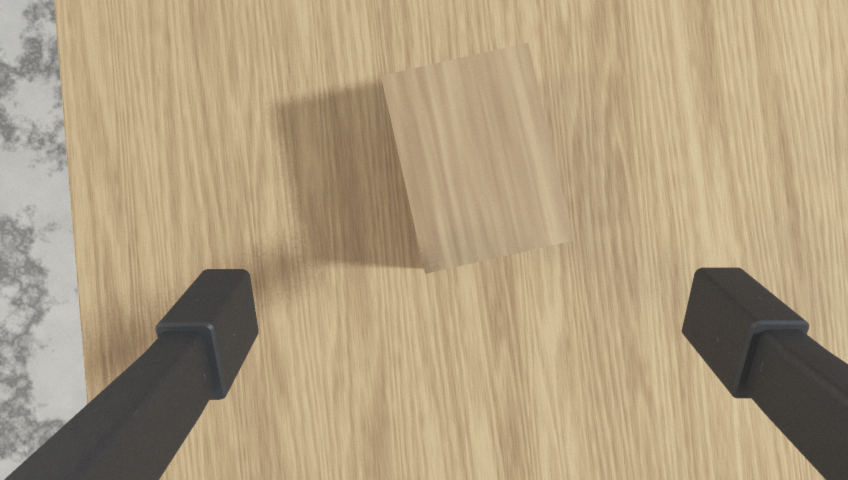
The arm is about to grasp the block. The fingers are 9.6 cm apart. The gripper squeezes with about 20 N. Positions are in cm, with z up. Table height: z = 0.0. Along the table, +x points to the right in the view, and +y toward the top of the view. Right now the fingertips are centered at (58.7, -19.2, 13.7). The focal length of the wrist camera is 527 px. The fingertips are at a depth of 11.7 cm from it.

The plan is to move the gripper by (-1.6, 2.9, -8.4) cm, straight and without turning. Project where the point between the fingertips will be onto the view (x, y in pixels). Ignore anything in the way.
(410, 206)

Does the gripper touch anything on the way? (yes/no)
yes

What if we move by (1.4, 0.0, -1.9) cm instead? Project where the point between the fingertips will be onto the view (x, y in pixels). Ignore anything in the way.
(519, 295)

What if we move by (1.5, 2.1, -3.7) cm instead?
(509, 220)

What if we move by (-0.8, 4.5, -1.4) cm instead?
(432, 118)

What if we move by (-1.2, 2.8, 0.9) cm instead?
(415, 171)
